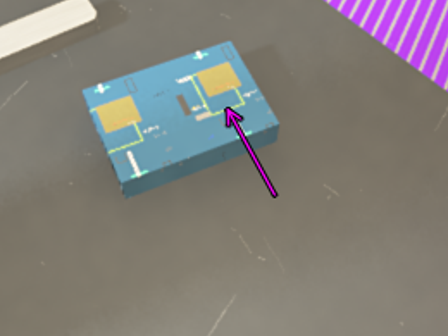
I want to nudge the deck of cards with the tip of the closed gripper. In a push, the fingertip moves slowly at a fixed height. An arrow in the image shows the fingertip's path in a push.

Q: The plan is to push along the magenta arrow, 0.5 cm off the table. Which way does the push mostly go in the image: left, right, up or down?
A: up

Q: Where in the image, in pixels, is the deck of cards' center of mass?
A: (180, 116)

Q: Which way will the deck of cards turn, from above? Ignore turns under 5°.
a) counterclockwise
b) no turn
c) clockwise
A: a
